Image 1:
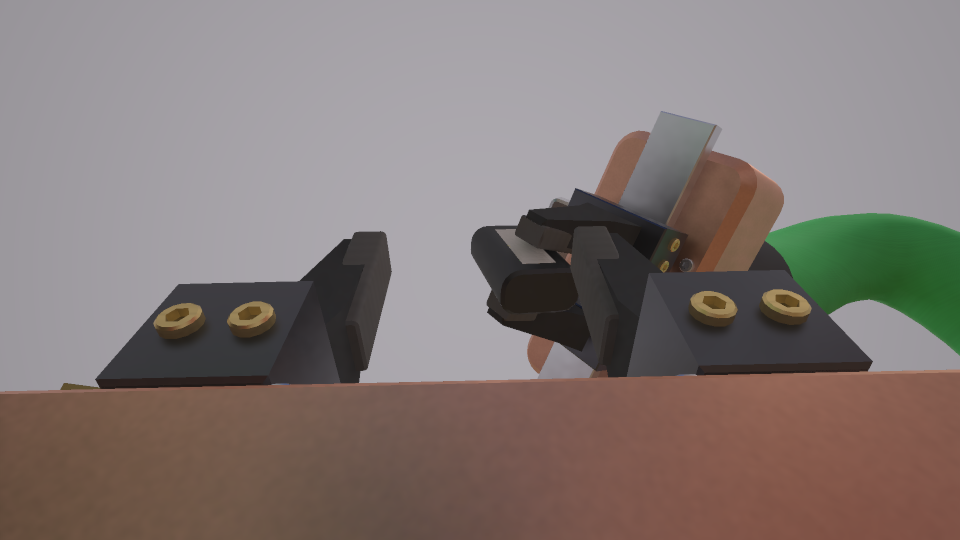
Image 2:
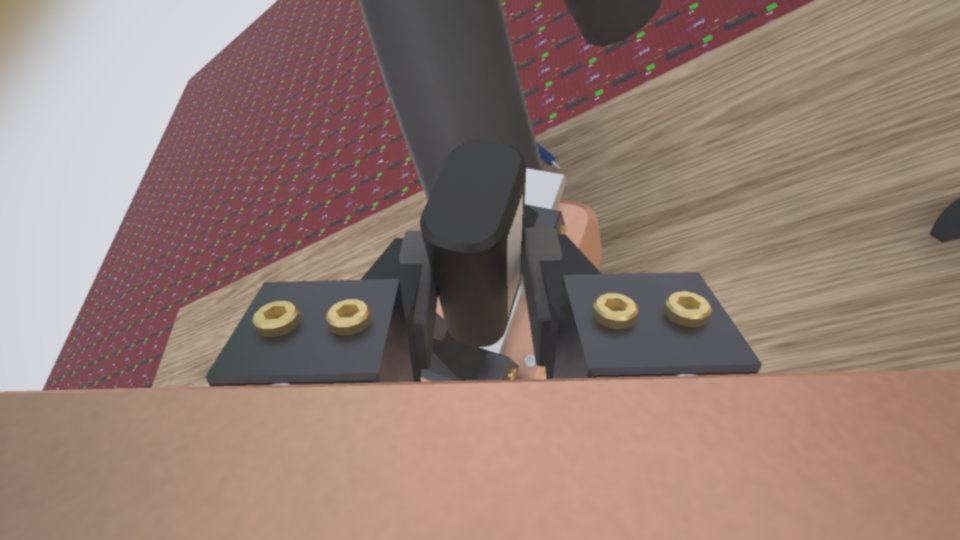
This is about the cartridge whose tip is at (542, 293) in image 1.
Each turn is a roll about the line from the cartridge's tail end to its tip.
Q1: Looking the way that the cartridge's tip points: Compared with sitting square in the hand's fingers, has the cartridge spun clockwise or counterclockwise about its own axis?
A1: Clockwise
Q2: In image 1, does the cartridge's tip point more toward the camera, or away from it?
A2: Toward
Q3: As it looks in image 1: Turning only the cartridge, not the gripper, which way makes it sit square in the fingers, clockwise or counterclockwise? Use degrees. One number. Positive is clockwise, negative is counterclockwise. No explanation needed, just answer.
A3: 18
